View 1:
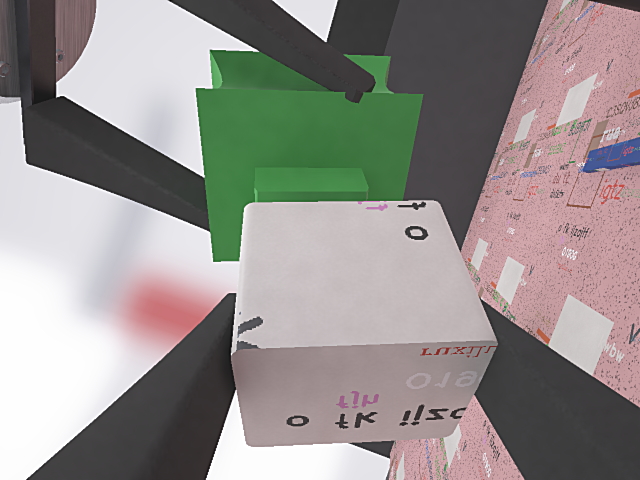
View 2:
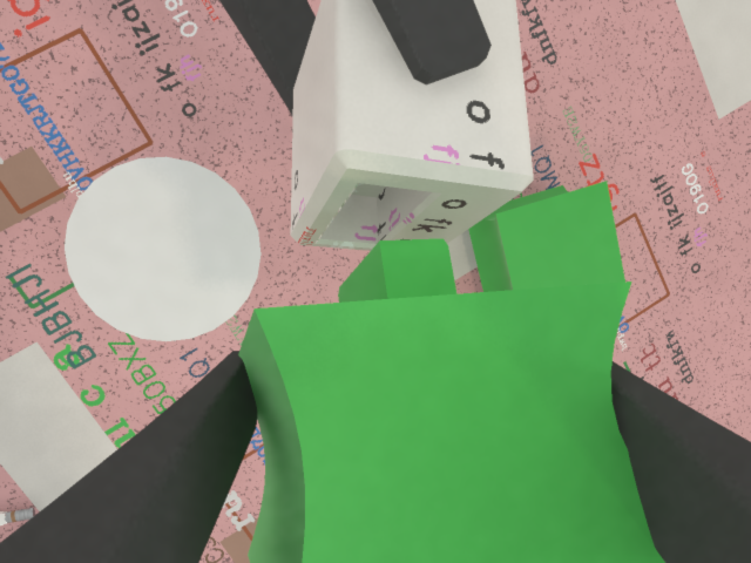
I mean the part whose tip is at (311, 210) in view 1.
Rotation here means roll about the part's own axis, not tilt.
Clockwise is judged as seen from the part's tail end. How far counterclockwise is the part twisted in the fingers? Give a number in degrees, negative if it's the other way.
-17
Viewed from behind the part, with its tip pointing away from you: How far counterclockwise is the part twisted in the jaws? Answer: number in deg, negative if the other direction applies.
-17
